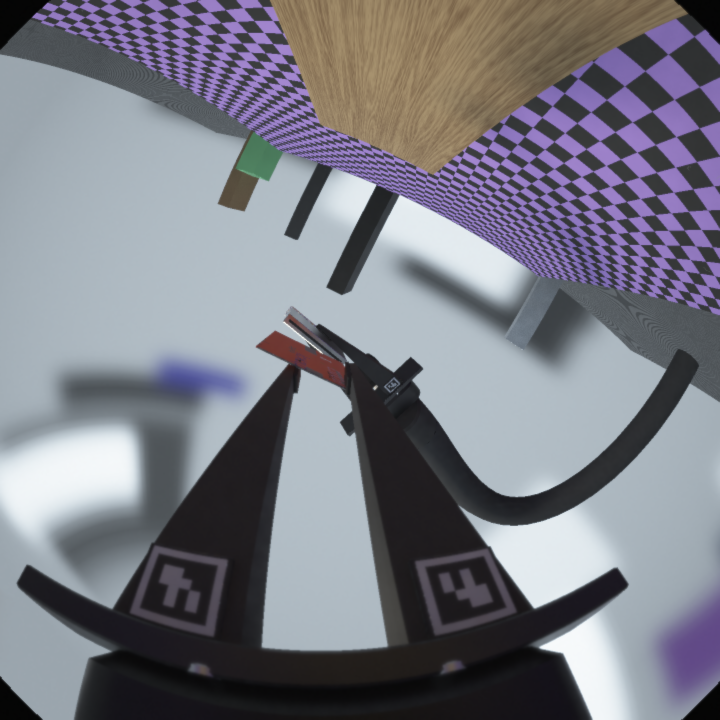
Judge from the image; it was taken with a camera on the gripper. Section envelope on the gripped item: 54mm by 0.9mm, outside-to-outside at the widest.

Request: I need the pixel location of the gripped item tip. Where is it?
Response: (308, 347)

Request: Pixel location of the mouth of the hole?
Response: (315, 341)

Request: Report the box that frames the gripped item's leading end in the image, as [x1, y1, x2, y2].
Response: [276, 331, 340, 363]

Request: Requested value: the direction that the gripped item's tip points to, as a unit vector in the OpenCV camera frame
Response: [-0.19, -0.18, 0.96]

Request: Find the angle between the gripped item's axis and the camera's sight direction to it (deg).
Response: 8°

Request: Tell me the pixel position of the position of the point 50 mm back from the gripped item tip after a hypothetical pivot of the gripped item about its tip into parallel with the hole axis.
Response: (309, 370)

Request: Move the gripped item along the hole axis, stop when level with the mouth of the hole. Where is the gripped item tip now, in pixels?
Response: (308, 338)

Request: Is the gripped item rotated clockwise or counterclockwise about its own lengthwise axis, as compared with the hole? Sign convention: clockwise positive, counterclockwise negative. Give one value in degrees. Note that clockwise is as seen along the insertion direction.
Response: -13

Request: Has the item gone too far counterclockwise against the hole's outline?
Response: Yes

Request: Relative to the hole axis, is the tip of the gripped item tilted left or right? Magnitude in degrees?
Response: Left, 1°

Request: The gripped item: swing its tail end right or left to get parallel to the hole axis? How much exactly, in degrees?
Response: Left, 1°

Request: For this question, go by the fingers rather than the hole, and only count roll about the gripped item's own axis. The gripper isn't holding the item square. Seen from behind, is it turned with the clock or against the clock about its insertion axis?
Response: It's turned with the clock.

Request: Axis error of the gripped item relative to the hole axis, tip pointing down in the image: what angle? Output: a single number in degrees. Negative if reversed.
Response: 7

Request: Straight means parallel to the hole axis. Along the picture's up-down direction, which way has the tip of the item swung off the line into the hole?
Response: Downward

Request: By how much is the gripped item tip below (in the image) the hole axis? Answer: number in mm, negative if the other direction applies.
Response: -3
